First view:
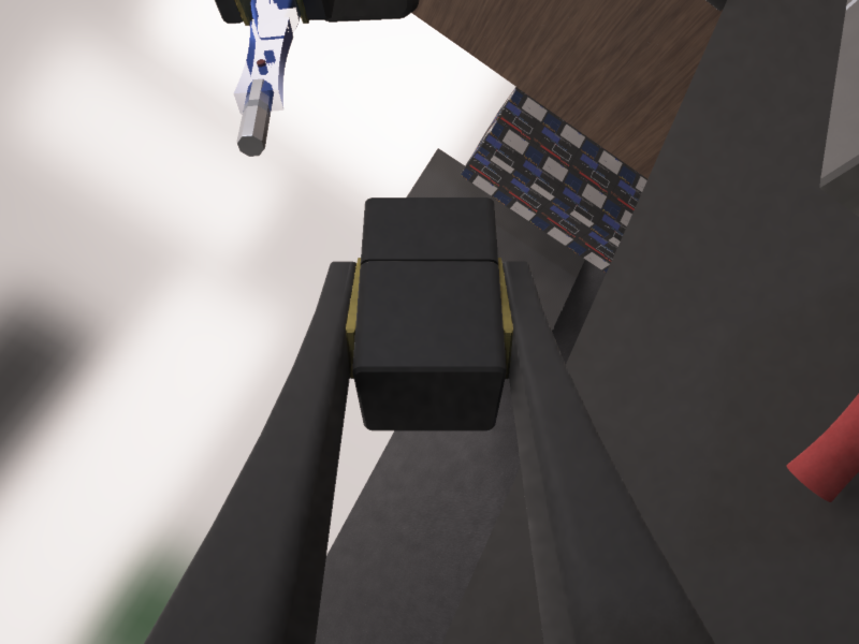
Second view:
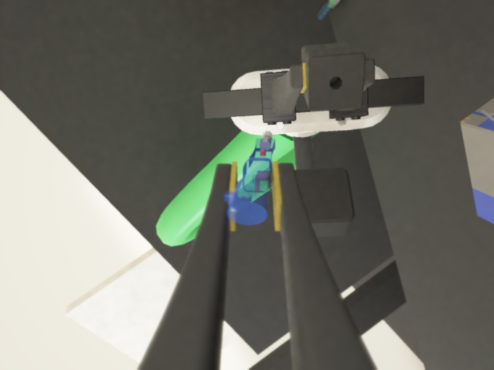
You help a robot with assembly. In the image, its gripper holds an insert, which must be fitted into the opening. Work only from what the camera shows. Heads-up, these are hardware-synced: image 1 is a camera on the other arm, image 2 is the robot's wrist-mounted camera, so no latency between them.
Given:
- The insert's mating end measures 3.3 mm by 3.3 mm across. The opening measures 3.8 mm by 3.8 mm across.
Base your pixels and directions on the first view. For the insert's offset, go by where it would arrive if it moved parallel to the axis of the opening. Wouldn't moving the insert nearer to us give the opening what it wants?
No

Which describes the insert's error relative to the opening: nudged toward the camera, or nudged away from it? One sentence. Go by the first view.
It's nudged toward the camera.

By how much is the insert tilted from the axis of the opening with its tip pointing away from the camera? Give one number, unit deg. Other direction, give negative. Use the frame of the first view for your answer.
-6

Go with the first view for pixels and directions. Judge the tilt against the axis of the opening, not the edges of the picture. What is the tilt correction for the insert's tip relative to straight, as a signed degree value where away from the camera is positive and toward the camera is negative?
+6°

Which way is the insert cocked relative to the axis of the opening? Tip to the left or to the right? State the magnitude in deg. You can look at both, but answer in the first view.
2° right

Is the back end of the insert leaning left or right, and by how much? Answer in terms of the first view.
Left, 2°
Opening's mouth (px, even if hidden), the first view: [429, 237]
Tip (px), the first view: [250, 146]
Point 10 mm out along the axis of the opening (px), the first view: [429, 187]
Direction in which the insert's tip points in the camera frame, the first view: [0.06, 0.78, -0.62]
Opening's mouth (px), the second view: [336, 83]
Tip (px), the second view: [267, 135]
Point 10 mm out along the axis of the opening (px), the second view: [341, 90]
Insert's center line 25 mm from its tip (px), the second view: [261, 157]
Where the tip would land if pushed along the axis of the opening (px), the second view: [267, 133]
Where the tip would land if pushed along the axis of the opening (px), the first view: [248, 158]

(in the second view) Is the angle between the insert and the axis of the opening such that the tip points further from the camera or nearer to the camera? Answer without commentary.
Further

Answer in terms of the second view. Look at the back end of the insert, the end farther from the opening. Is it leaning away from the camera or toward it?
Toward it

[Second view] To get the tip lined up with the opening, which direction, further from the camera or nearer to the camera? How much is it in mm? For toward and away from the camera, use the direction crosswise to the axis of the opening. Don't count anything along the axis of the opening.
9.4 mm nearer
